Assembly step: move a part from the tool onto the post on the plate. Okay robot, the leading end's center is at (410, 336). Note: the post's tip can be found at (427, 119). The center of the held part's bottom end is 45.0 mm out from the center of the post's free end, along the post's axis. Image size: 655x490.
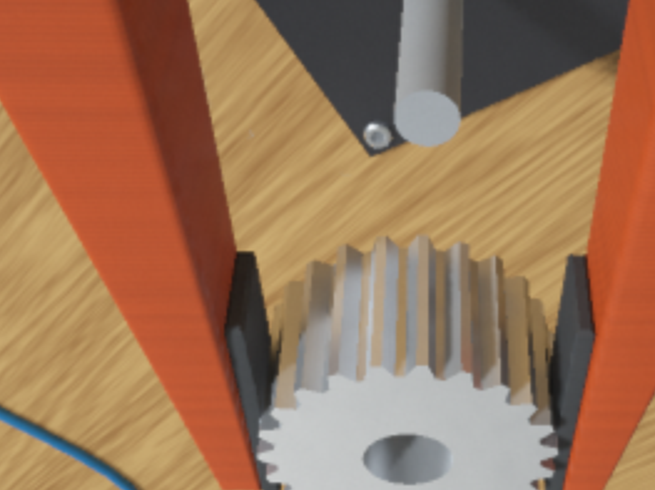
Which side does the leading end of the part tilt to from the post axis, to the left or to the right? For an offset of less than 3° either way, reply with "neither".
neither
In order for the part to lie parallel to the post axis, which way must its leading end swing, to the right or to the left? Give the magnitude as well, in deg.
2° right
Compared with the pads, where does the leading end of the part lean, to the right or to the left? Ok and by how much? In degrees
0°
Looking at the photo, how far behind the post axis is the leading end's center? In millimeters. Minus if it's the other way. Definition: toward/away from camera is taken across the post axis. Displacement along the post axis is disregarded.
-1
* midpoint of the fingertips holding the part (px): (413, 460)
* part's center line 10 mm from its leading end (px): (409, 398)
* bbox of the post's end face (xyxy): [394, 90, 460, 146]
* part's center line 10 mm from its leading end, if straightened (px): (406, 398)
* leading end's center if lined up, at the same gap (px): (415, 342)
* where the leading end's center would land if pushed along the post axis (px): (423, 113)
